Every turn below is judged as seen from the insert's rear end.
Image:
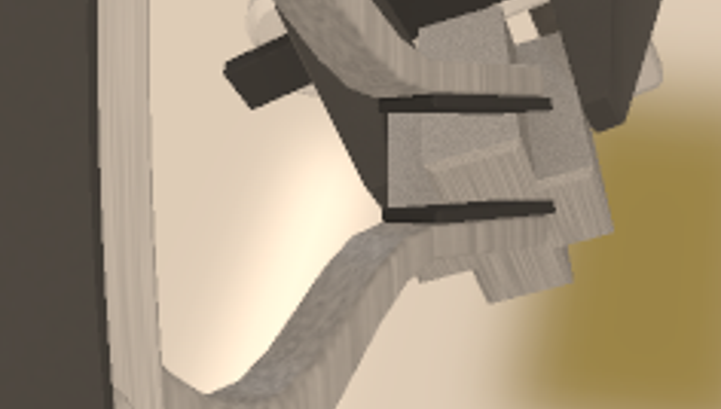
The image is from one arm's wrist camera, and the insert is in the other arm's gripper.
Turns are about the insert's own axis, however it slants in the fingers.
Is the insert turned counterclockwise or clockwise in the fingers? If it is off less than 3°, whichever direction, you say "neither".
counterclockwise
